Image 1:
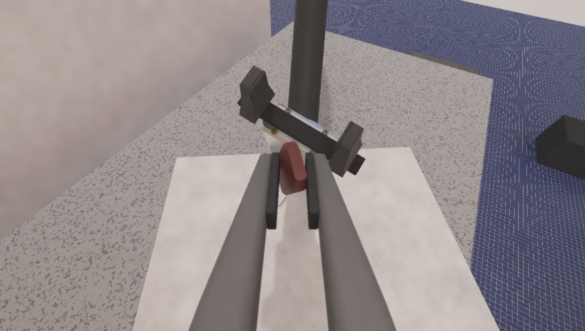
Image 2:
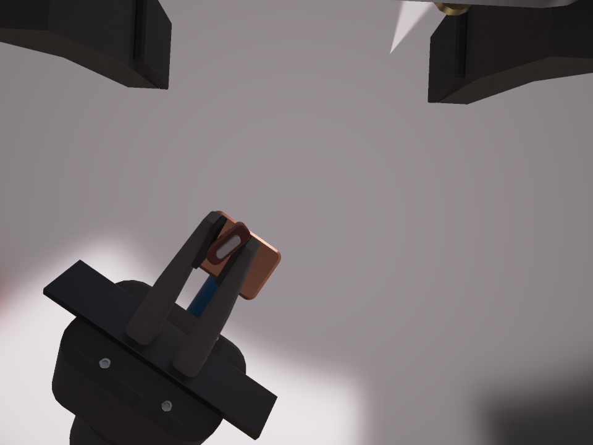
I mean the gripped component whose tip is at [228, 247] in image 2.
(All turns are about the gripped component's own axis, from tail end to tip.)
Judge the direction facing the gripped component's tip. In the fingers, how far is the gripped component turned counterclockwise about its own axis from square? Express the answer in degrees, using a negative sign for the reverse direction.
-14.4
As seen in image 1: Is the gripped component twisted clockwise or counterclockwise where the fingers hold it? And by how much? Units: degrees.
14.4° counterclockwise
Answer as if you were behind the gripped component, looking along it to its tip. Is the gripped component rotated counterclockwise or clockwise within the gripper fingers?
counterclockwise
